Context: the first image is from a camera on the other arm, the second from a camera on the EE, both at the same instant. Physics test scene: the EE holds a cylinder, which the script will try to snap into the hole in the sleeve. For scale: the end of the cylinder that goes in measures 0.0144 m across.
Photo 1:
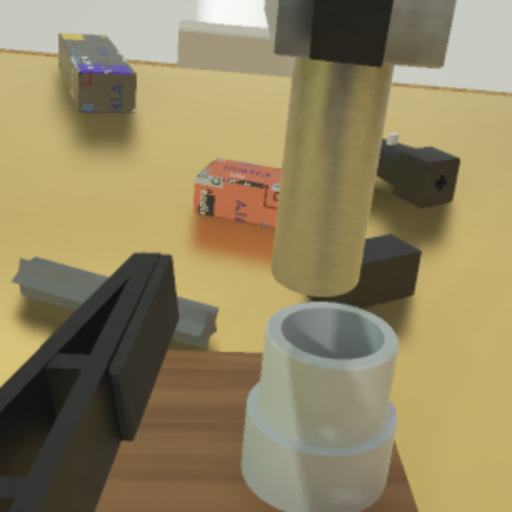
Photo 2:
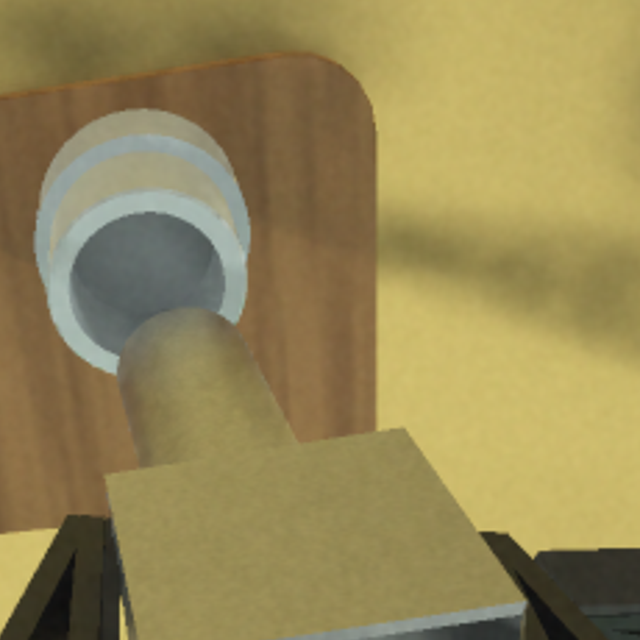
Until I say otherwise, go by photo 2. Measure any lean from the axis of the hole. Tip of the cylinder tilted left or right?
Left
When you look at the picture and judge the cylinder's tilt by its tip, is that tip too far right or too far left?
The tip is too far left.
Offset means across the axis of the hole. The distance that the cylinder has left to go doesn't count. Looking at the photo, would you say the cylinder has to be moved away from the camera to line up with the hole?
No
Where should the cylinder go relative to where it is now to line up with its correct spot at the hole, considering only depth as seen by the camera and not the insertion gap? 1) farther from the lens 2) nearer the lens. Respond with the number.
2
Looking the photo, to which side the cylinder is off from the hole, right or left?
Right
